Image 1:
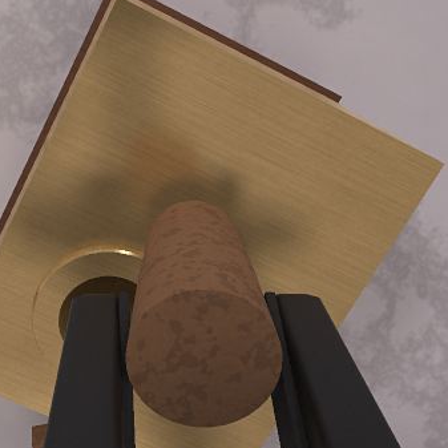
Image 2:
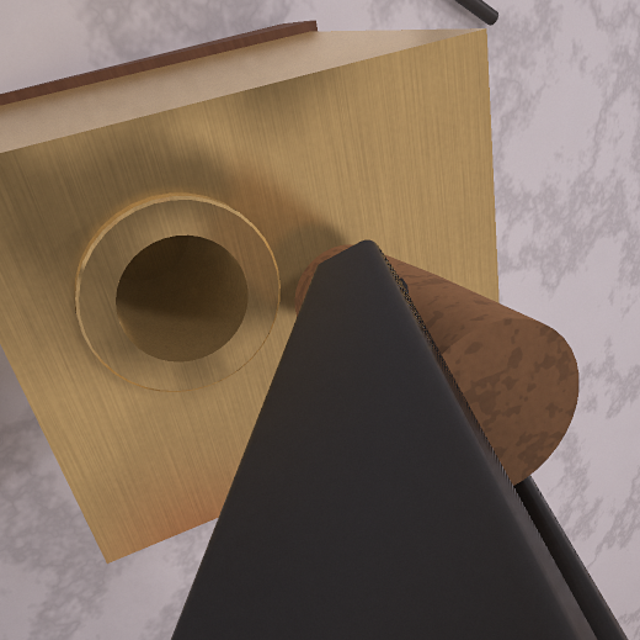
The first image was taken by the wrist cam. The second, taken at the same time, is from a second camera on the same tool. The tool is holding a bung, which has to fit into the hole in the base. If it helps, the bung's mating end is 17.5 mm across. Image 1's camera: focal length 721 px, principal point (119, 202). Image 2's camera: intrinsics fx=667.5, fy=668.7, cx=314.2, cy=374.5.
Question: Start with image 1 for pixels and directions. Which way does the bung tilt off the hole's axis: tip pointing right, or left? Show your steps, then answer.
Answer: Tip at (192, 243)
30 mm back along its center line: (200, 326)
If it were straight, that would be at (216, 325)
The difference has a component of 16.6 px left
At about 7.68 px/mm, that's 16.6 / 7.68 = 2.2 mm
Its rear end leans asin(2.2 / 30) = 4° that way, so its tip points right
Final answer: right
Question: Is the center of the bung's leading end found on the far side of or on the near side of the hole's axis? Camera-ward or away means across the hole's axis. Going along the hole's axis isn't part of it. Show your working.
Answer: Image 1: tip at (192, 243), hole at (108, 322)
Image 2: tip at (345, 297), hole at (184, 301)
Let g be the gap along the axis, d the offset away from image 1's camera, and s the offset to the right in image 1
s ≈ 16.4 mm
In image 1 it looks -13.4 mm out along the axis: 0.45 g + 0.88 d - 0.12 s = -13.4
In image 2 it looks 19.7 mm across the axis (right is positive): -0.95 d + 0.31 s = 19.7
Solving: g = 4.7 mm, d = -15.4 mm
Final answer: near side
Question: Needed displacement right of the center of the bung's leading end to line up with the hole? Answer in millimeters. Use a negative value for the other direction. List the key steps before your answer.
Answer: Tip at (192, 243), hole at (108, 322)
Gap along the axis ≈ 4.6 mm
Pushed straight in, it lands at (190, 234)
Its miss has a component of 91.0 px right
Scale that way ≈ 5.56 px/mm
Offset = 91.0 / 5.56 = 16.4 mm
Final answer: -16.4
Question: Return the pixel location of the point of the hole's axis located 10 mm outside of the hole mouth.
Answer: (108, 349)
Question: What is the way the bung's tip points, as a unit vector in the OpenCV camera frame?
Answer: [0.06, -0.31, 0.95]
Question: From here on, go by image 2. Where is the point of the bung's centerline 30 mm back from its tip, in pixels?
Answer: (450, 377)
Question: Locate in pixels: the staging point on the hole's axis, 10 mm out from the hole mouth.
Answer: (201, 327)
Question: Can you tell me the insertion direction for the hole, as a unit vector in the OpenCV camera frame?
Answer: [-0.37, -0.42, 0.83]
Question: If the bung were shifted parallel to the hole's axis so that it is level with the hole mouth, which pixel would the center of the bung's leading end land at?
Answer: (332, 287)
